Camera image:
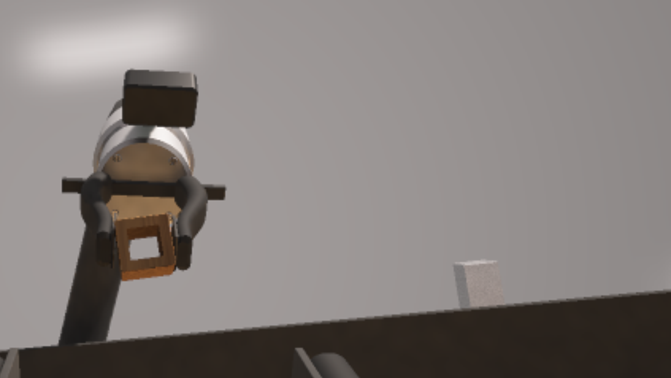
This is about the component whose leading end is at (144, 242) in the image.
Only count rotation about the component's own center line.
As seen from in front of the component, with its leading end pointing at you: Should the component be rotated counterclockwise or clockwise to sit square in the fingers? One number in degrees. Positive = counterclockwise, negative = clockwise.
-11
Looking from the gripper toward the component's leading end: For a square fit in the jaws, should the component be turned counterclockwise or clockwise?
counterclockwise
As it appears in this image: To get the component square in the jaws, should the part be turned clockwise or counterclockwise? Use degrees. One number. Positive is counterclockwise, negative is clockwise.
-11
